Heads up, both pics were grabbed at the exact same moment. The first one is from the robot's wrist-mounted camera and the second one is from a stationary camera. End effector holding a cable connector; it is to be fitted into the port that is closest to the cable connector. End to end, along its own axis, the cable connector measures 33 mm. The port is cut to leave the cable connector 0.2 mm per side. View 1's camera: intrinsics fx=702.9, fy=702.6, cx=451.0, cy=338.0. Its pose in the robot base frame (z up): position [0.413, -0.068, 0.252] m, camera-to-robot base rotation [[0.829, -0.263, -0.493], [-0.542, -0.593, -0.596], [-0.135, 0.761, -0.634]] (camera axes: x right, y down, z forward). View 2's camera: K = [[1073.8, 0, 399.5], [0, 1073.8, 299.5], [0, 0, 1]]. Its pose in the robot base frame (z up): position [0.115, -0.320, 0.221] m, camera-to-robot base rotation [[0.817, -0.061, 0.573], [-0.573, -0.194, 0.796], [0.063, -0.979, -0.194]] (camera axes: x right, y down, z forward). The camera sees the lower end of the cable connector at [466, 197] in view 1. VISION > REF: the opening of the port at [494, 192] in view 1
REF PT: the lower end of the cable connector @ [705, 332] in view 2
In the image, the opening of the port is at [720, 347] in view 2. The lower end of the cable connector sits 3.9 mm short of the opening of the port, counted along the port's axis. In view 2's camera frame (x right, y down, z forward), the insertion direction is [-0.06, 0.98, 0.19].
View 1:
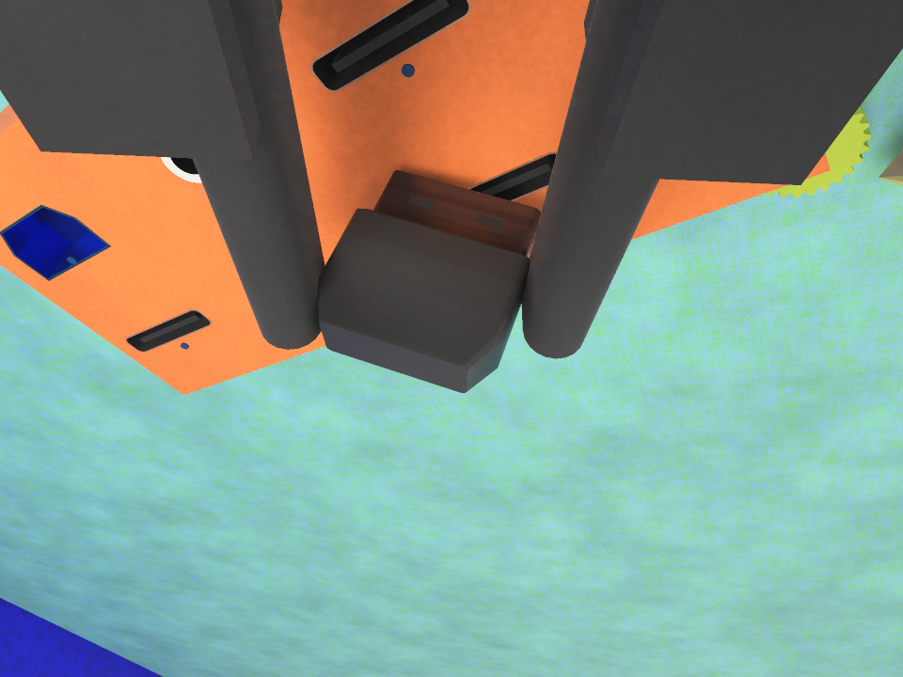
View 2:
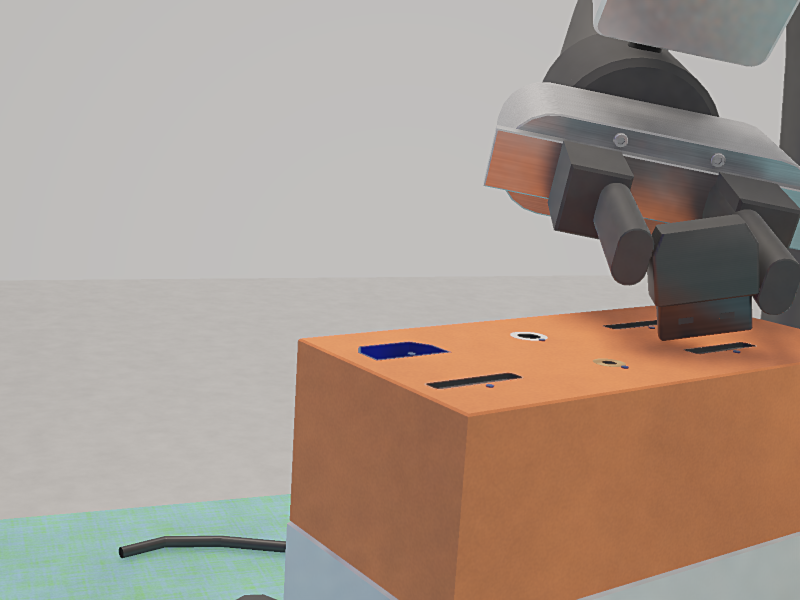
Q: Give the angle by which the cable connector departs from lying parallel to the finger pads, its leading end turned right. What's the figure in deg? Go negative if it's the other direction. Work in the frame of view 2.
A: 19

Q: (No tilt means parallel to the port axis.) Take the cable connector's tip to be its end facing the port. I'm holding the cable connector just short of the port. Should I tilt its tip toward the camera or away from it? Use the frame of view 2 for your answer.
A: Toward the camera.

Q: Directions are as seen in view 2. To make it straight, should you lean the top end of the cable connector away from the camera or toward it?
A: away

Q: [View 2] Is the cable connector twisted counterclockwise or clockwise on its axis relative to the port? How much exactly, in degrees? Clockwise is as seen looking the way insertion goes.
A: 36 deg clockwise

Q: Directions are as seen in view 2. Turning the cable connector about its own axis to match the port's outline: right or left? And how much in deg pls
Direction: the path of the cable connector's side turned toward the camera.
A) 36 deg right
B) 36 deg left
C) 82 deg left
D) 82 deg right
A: A

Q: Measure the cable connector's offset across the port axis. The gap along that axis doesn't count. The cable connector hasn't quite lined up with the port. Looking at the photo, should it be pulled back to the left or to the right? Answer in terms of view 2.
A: It should be pulled back to the right.

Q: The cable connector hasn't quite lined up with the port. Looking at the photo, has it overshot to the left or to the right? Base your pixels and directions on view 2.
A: It has overshot to the left.

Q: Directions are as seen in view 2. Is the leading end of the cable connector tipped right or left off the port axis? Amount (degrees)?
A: 8 deg right

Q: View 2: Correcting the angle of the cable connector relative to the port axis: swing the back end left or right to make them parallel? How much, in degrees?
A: 8 deg right
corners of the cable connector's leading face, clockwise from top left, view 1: [393, 167], [542, 208], [539, 227], [395, 187]
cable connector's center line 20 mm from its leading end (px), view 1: [424, 290]
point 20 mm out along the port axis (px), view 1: [482, 273]
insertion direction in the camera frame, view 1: [0.14, -0.76, 0.63]
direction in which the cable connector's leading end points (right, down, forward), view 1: [0.34, -0.82, 0.47]
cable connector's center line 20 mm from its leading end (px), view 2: [702, 267]
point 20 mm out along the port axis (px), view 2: [729, 279]
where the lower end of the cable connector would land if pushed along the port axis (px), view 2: [703, 345]
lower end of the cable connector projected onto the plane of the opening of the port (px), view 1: [469, 183]
